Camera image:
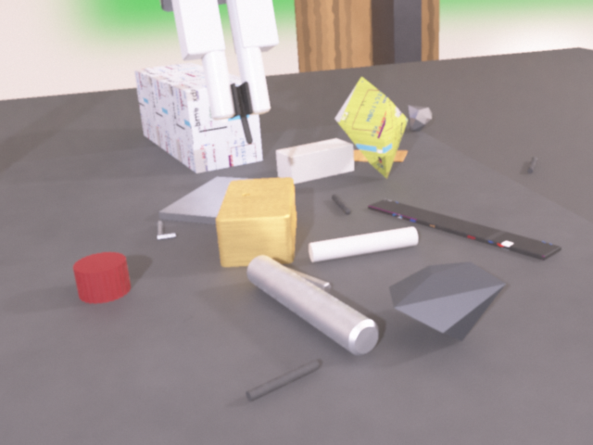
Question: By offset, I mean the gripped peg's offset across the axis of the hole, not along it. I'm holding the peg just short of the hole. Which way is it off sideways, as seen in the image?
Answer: Right.
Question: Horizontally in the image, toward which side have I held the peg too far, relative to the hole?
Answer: The right.
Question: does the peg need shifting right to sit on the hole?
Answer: no
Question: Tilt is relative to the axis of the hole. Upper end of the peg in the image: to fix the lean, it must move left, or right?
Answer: right
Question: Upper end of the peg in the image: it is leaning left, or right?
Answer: left
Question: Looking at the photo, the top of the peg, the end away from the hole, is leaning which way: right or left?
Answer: left
